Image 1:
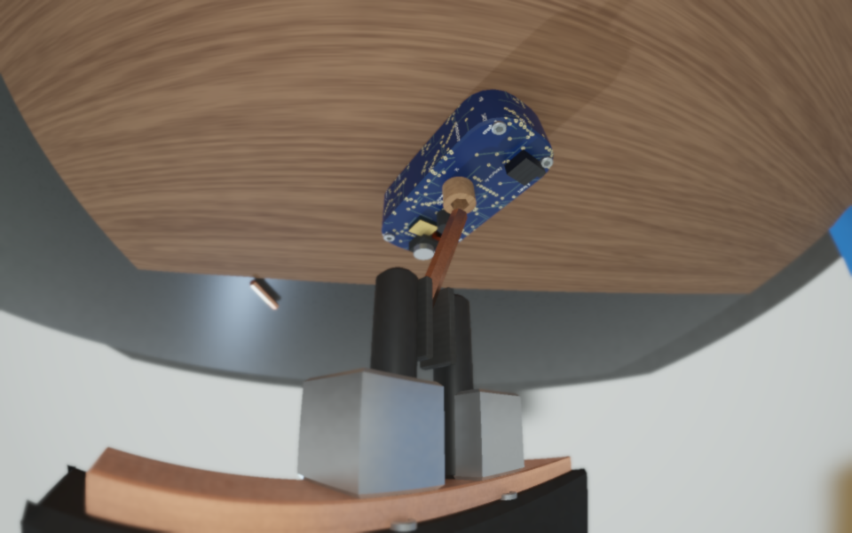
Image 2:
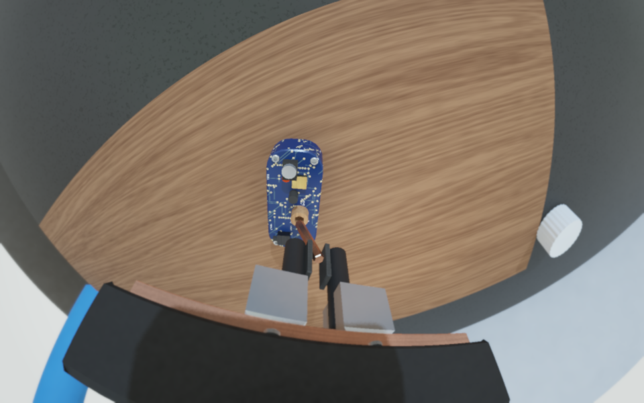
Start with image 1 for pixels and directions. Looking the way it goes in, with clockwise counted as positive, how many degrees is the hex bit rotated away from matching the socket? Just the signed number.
+12
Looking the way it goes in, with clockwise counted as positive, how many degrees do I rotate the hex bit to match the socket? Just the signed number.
-12
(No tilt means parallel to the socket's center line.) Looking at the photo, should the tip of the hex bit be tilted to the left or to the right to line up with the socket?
To the left.
